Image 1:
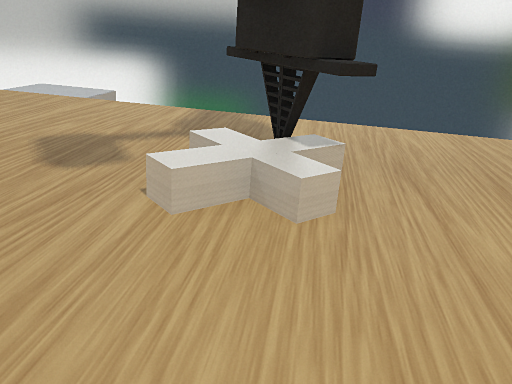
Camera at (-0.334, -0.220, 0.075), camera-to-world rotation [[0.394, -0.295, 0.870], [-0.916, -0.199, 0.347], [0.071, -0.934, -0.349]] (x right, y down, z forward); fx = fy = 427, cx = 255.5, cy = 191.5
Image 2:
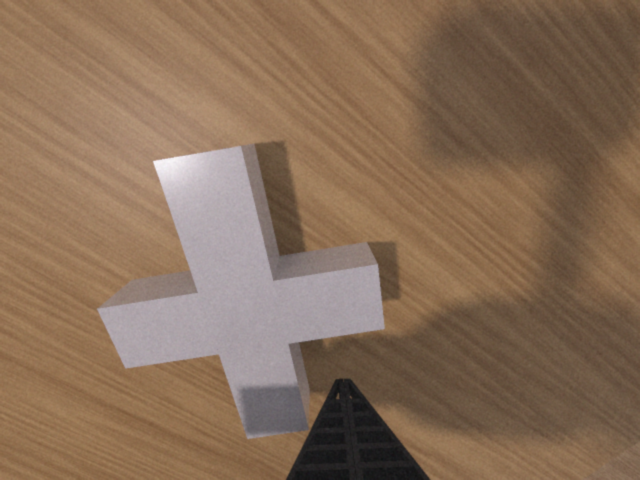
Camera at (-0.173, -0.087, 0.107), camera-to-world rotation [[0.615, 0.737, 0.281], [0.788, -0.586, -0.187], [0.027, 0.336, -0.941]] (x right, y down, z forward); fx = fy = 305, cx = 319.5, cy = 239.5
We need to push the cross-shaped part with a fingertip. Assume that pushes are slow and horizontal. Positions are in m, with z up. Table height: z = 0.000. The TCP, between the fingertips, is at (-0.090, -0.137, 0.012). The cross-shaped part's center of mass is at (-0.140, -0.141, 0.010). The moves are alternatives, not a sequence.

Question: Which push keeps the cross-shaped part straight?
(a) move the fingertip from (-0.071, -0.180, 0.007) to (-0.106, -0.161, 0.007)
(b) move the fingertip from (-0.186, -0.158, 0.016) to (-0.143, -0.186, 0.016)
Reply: (a)

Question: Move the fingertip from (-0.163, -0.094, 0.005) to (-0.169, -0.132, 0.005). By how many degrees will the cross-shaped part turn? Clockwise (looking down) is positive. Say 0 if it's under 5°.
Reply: -25

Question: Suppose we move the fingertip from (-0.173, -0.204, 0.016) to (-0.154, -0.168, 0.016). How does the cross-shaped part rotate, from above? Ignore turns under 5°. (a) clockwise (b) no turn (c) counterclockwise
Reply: b

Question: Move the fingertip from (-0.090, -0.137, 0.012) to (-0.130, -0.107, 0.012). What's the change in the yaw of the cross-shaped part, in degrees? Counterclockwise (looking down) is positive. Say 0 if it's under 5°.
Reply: 23

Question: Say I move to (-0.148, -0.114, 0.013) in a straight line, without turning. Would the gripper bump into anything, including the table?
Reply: Yes

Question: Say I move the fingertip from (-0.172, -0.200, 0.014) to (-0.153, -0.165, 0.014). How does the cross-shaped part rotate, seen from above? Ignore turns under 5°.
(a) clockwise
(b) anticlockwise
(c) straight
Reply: c

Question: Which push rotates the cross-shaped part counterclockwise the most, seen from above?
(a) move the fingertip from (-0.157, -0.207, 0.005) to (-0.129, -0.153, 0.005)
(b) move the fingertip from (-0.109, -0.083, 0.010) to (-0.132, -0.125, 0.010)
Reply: (a)

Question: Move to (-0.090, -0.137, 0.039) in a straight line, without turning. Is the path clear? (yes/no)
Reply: yes

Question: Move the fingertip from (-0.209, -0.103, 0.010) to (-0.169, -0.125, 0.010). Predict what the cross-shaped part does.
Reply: It slides along with almost no turn.
